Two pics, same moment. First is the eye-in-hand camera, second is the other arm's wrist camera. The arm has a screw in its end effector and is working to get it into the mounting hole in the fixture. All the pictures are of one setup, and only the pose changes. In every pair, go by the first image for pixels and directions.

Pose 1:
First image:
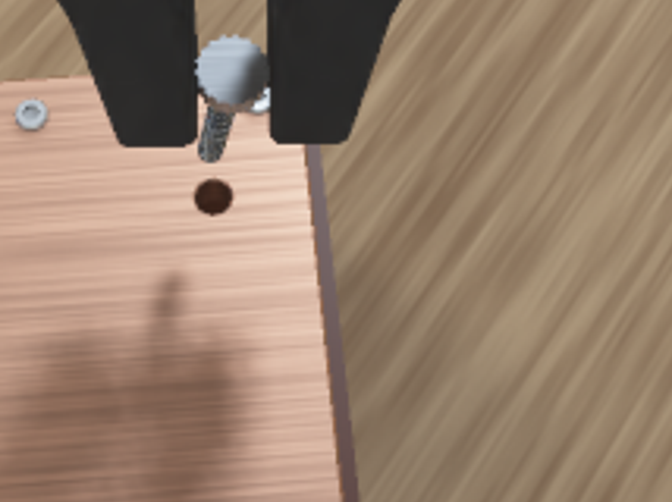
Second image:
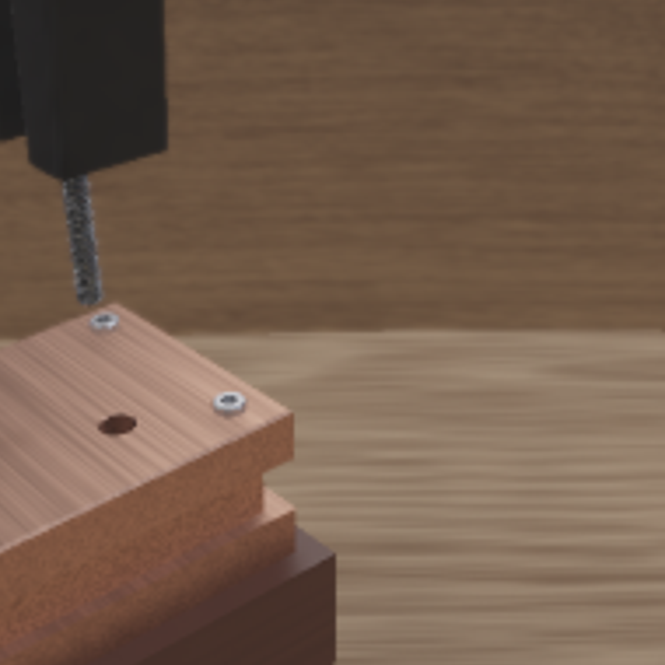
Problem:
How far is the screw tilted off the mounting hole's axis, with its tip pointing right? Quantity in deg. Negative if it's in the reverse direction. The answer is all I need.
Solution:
-6
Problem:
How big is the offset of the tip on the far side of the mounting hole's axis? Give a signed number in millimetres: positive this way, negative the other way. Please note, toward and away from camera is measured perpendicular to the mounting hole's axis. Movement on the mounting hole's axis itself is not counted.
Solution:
-1.5
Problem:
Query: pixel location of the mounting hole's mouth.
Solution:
(213, 196)
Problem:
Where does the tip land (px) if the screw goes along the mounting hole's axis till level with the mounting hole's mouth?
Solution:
(213, 208)

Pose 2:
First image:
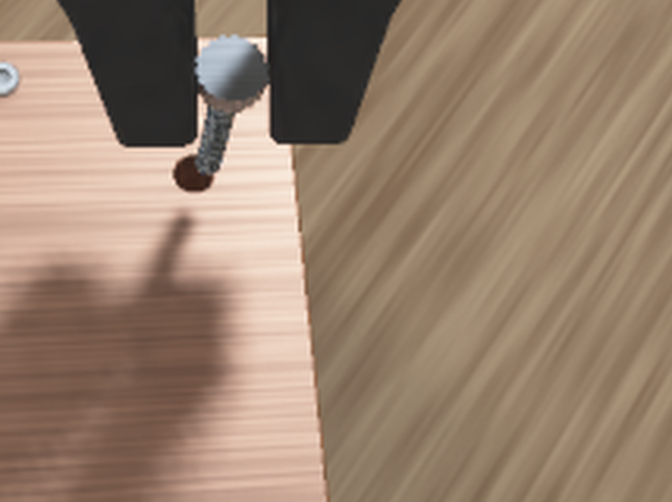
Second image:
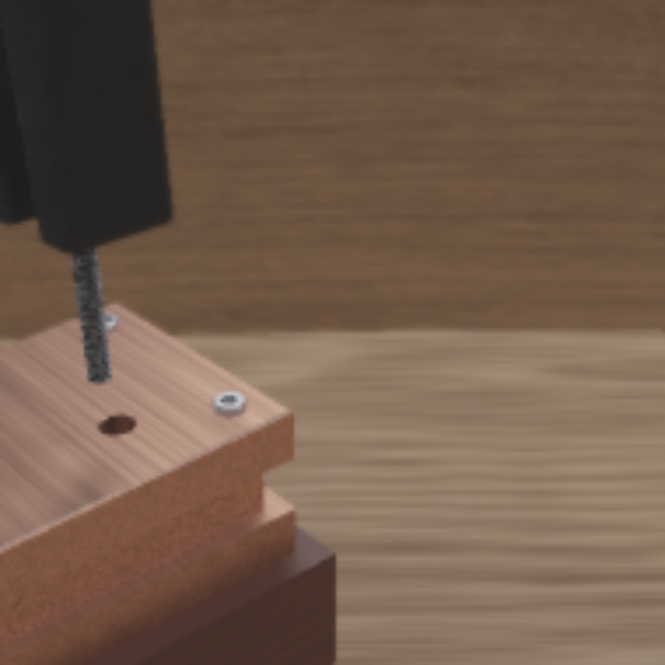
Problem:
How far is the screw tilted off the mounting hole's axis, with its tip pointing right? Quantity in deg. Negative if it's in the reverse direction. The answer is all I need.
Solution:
-1
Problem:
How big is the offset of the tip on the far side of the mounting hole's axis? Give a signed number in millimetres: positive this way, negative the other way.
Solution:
-1.7
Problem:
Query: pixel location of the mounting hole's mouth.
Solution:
(194, 173)
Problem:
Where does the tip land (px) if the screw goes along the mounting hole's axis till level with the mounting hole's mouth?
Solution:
(202, 189)

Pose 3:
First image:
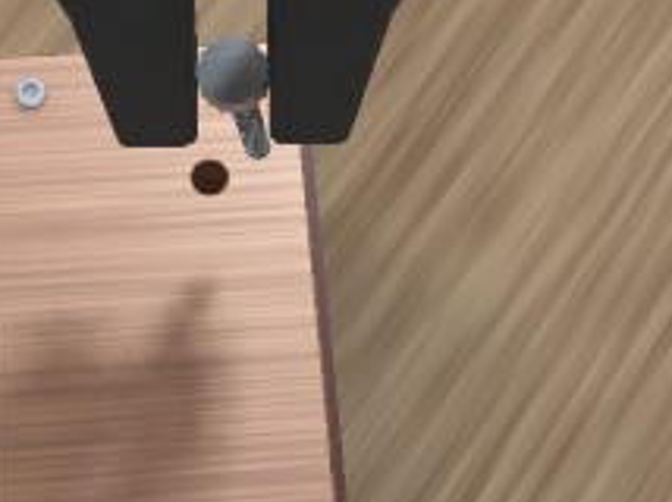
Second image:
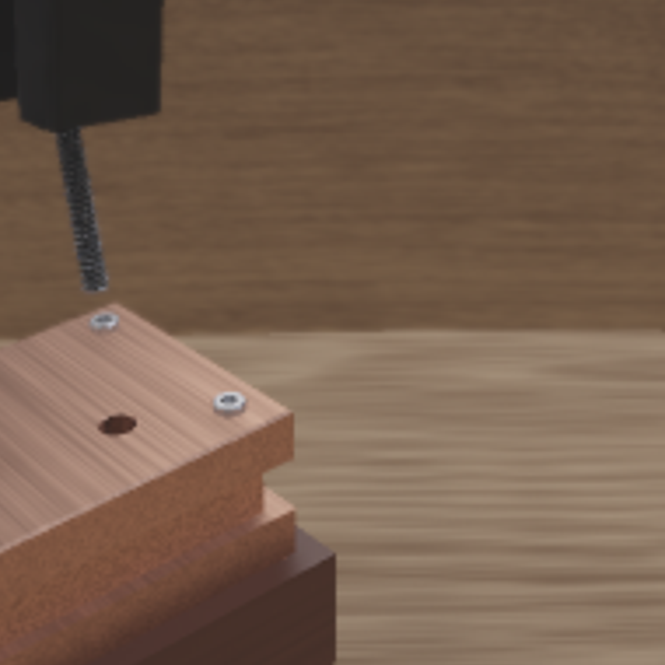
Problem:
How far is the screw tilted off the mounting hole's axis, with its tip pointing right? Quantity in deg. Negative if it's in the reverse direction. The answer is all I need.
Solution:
9
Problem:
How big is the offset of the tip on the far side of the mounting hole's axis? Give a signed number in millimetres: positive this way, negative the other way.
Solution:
-2.6
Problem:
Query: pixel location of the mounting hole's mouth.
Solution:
(209, 177)
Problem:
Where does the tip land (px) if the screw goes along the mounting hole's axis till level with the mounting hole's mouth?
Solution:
(250, 201)
